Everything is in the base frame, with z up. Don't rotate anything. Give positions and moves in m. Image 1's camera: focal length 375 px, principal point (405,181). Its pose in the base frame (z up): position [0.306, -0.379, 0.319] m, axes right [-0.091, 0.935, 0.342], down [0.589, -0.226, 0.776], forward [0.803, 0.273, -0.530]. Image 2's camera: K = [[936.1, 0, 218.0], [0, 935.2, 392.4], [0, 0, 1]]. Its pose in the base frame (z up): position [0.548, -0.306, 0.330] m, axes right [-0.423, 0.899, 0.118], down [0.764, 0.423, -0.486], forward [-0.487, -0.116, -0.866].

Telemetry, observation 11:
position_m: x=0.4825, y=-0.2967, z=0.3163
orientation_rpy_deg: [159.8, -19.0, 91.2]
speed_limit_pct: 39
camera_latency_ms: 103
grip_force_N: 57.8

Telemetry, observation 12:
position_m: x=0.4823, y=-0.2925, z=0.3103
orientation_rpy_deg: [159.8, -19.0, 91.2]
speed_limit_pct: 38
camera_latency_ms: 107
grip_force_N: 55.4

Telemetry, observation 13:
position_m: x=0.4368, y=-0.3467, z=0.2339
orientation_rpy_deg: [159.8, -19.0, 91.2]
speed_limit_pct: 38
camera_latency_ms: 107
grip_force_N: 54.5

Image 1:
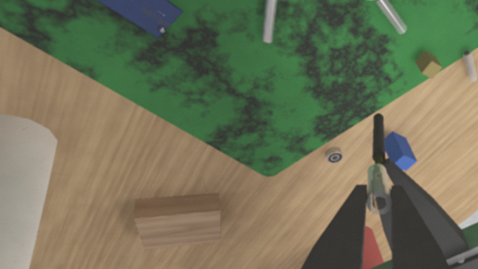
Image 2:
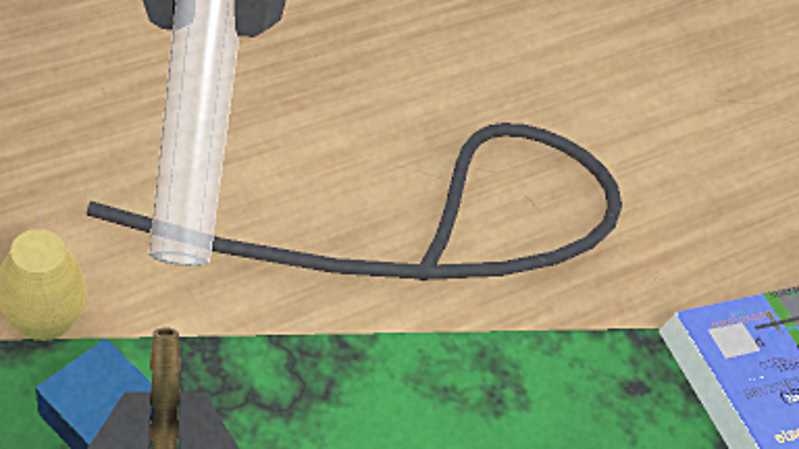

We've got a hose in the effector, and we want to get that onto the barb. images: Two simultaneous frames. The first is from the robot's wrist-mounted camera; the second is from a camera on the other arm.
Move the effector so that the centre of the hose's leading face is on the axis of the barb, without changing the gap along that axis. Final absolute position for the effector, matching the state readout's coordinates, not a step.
x=0.4428, y=-0.3463, z=0.2373
